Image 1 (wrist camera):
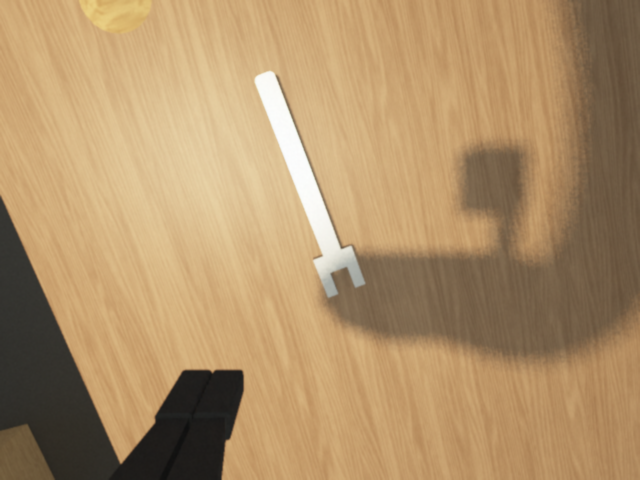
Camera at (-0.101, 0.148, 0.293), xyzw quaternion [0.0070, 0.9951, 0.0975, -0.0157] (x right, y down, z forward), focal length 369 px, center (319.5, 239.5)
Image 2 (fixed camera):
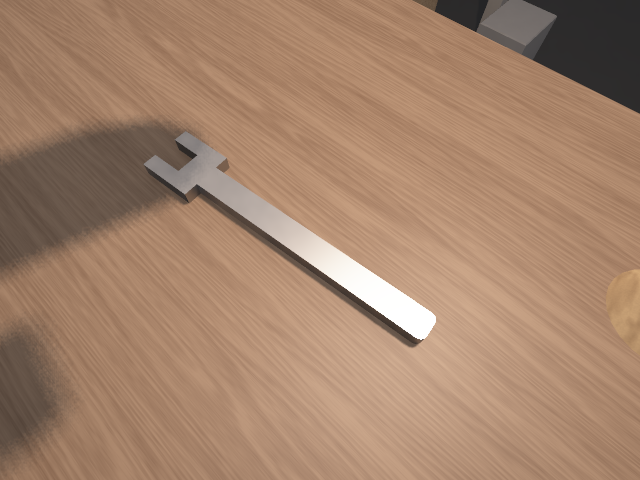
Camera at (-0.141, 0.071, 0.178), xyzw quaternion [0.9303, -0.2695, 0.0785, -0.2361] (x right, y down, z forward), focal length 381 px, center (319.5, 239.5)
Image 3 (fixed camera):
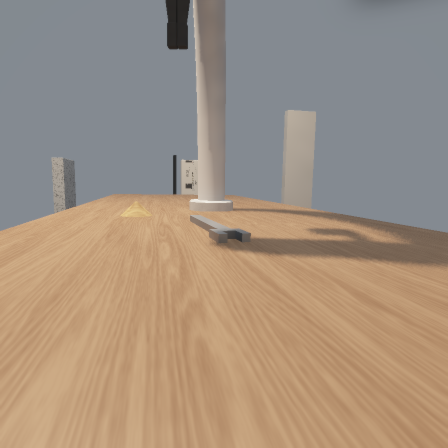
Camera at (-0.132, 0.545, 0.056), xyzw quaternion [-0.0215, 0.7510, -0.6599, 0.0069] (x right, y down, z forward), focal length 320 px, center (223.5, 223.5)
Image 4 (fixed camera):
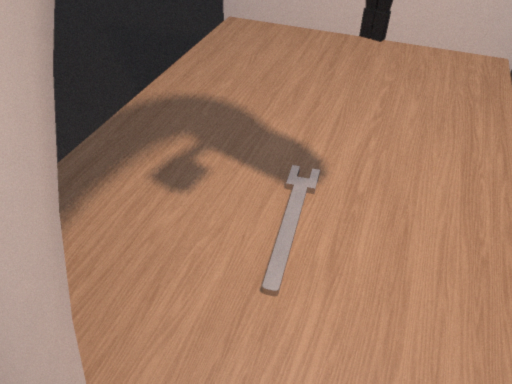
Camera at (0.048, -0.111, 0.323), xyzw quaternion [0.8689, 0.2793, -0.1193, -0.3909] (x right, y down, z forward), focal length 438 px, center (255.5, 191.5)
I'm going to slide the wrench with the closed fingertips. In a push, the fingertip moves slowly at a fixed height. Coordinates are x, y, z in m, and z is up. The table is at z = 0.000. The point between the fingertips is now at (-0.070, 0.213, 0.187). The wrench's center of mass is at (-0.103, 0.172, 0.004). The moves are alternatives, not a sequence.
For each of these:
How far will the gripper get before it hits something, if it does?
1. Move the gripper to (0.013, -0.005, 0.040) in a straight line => All the way
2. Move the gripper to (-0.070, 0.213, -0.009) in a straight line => About 0.188 m
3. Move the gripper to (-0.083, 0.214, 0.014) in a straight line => All the way
